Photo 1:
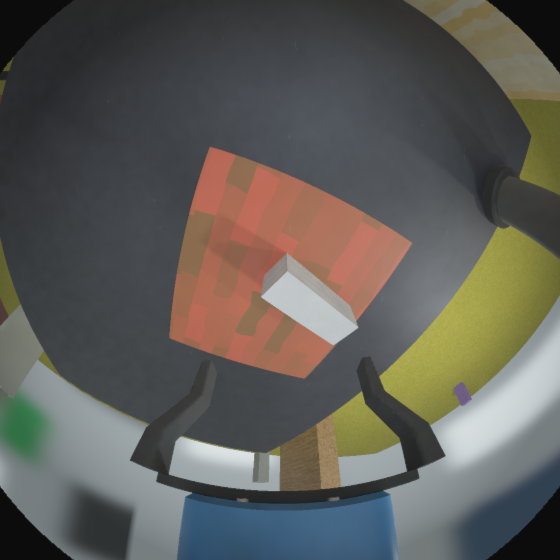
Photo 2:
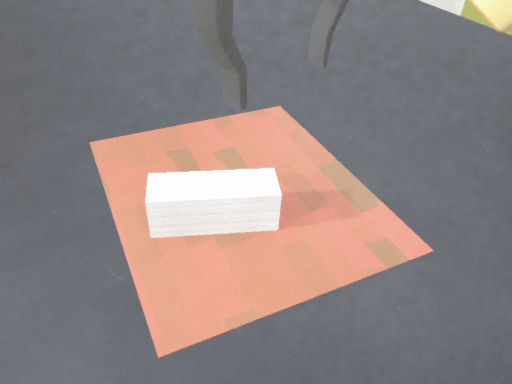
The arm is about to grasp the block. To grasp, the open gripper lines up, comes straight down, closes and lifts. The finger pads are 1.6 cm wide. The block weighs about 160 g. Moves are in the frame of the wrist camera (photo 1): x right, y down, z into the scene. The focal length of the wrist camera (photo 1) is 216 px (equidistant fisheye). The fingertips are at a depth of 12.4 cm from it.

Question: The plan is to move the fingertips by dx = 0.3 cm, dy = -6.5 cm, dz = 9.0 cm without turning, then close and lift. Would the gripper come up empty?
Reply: Yes

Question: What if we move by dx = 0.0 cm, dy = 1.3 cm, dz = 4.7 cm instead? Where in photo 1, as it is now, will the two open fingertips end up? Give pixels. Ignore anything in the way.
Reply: [231, 360] and [338, 358]

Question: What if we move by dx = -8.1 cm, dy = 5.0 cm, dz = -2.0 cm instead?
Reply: [117, 420] and [229, 447]
